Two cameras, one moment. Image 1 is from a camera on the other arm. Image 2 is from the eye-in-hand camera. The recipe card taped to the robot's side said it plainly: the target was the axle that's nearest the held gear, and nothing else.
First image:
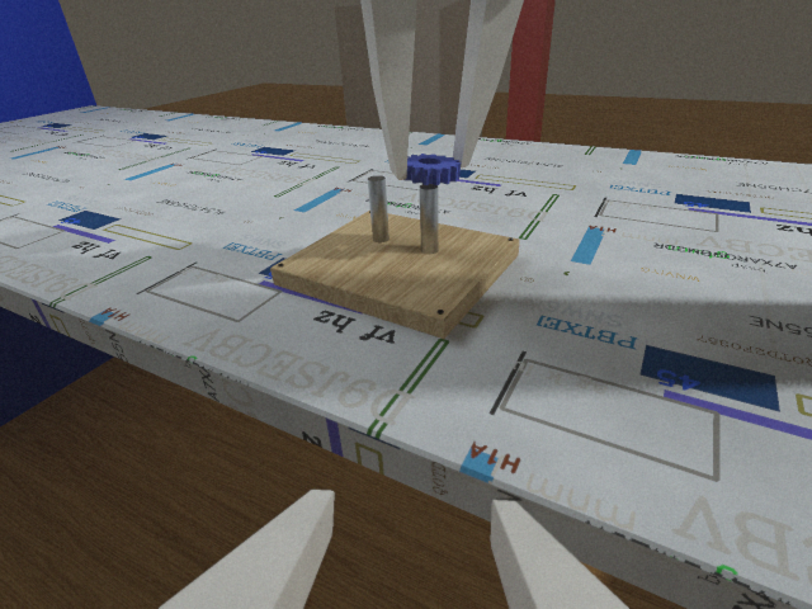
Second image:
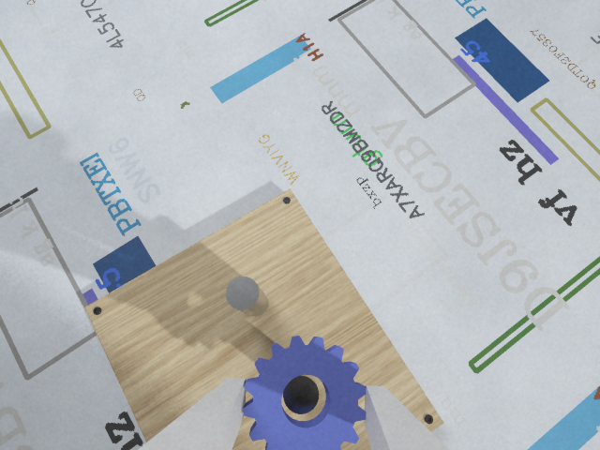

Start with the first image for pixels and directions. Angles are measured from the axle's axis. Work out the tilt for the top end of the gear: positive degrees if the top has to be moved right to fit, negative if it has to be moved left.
-4°

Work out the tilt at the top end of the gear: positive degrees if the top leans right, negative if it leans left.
+4°

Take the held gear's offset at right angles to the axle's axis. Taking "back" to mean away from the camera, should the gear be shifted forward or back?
forward

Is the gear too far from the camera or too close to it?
Too far from the camera, by 0.7 mm.

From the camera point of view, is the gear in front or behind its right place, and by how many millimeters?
Behind, 0.7 mm
